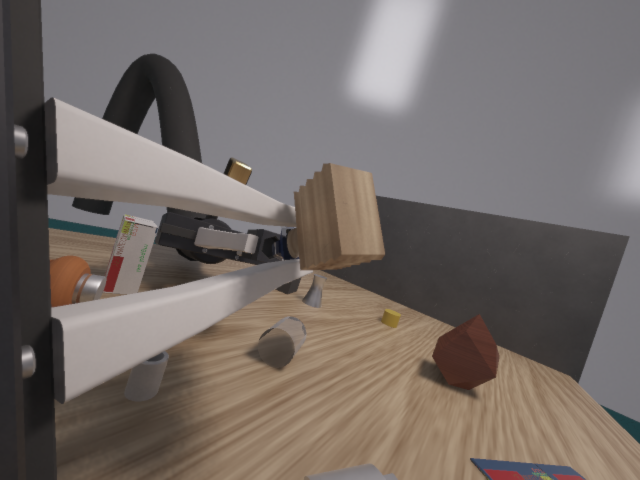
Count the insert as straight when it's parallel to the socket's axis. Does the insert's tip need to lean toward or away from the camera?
It needs to lean toward the camera.

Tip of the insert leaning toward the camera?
No

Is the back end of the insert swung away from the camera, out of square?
No

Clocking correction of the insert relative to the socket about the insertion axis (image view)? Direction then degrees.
CW 12 deg

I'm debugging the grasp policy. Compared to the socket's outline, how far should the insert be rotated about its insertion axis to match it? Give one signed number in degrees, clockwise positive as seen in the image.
12°

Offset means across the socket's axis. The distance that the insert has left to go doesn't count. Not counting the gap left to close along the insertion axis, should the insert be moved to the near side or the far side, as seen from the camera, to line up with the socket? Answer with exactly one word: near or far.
far

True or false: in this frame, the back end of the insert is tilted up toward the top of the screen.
True

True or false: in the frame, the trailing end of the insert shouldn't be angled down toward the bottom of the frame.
False

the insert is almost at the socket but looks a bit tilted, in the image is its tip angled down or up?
its tip is angled down.
